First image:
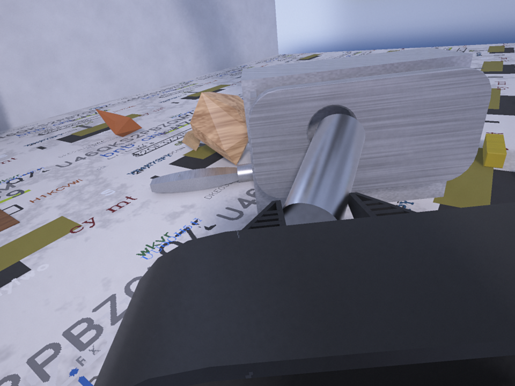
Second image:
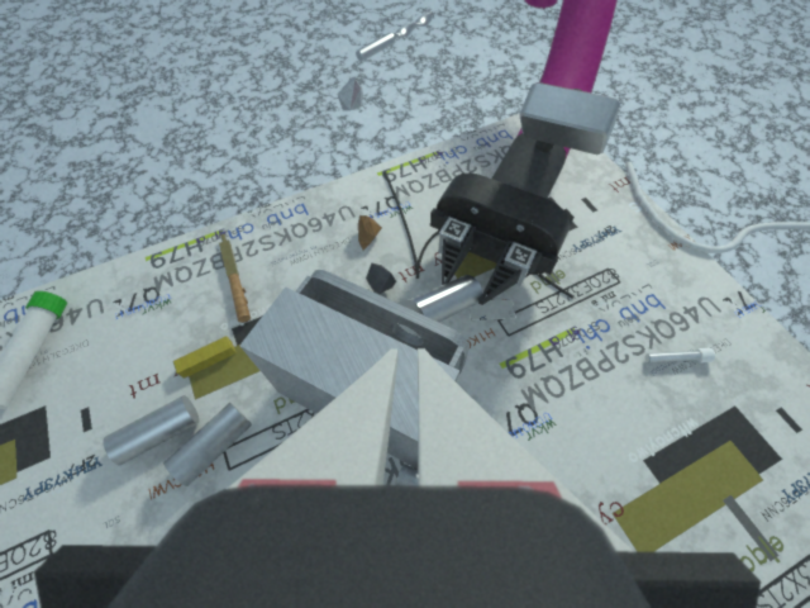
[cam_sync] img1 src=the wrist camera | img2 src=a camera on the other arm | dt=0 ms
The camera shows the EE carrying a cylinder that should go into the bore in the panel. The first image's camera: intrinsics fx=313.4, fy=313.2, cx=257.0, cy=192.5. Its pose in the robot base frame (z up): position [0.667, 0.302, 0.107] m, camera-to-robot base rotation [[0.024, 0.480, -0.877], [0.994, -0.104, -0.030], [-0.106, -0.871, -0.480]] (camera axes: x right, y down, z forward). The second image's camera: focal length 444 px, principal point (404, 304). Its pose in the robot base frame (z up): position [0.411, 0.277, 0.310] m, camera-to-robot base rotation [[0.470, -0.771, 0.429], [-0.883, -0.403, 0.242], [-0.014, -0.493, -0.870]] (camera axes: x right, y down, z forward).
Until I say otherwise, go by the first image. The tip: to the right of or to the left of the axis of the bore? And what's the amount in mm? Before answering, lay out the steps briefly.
Tip at (340, 134), bore at (332, 130)
Gap along the axis ≈ 6.9 mm
Pushed straight in, it lands at (336, 129)
Its miss has a component of 4.4 px to the right
Scale that way ≈ 2.1 px/mm
Offset = 4.4 / 2.1 = 2.1 mm
Answer: right, 2.1 mm
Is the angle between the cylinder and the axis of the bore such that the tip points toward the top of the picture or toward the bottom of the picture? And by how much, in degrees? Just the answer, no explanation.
up, 20 degrees
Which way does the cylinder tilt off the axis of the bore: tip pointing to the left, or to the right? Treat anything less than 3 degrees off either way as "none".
right
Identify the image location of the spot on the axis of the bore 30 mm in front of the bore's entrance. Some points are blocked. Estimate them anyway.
(350, 154)
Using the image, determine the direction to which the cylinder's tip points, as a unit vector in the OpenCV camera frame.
[0.37, -0.72, 0.59]
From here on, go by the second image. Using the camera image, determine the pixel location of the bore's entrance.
(411, 325)
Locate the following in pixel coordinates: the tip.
(413, 315)
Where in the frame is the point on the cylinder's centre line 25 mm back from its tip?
(442, 302)
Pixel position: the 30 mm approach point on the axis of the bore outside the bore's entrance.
(432, 290)
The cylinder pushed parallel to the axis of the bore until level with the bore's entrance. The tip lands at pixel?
(408, 324)
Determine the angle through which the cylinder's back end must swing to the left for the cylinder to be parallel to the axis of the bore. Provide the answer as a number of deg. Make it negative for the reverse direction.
29
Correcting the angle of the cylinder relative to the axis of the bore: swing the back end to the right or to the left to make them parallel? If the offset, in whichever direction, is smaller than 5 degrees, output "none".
left
